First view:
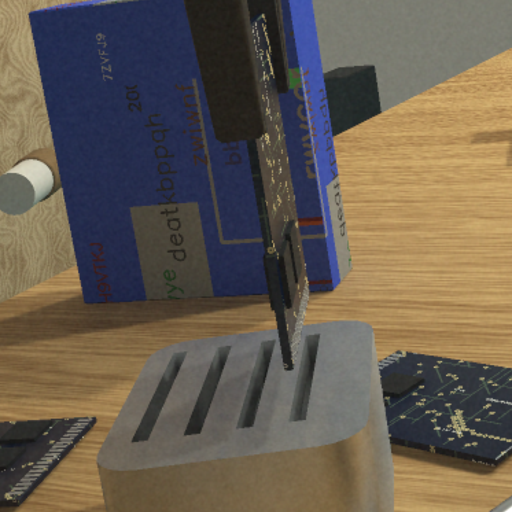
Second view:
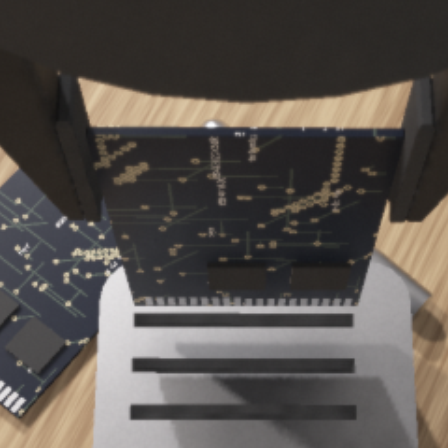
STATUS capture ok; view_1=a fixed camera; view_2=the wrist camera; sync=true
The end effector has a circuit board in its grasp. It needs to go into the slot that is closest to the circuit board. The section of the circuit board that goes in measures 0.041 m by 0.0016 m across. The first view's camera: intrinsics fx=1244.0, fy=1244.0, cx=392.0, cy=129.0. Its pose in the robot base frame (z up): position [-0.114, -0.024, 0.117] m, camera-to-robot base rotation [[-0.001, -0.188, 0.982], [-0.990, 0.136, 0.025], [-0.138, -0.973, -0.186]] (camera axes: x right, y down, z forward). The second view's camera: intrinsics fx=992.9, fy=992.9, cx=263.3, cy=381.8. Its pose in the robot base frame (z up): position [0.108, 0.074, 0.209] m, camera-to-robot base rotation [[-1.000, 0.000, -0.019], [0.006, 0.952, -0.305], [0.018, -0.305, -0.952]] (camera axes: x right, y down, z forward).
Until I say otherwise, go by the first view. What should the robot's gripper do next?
It's lined up and straight, so guide it straight in.
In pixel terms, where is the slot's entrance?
[305, 374]
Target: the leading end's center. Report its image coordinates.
[298, 329]
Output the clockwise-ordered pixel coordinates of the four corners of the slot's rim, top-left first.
[305, 335], [320, 333], [305, 419], [288, 422]
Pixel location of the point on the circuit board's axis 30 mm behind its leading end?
[273, 174]
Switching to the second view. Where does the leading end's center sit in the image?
[246, 302]
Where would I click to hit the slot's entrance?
[243, 320]
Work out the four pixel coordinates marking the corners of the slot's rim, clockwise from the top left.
[133, 312], [353, 313], [353, 327], [133, 327]
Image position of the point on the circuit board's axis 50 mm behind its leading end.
[245, 162]
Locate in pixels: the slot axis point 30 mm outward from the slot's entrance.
[243, 253]
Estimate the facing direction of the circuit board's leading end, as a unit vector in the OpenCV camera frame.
[-0.02, 0.30, 0.95]
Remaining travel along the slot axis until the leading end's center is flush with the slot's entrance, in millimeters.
9.0 mm
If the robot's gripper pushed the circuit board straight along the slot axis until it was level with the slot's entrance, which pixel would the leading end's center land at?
[246, 320]
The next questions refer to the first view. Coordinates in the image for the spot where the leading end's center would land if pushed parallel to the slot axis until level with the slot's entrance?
[305, 374]
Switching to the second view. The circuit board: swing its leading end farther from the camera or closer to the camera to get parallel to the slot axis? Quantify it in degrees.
0 deg
